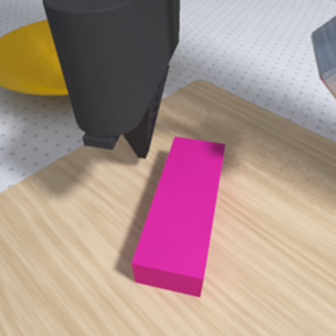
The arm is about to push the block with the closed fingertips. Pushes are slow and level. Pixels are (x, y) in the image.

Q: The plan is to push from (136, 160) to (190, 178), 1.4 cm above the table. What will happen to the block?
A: It slides, and turns clockwise by about 20° (seen from above).
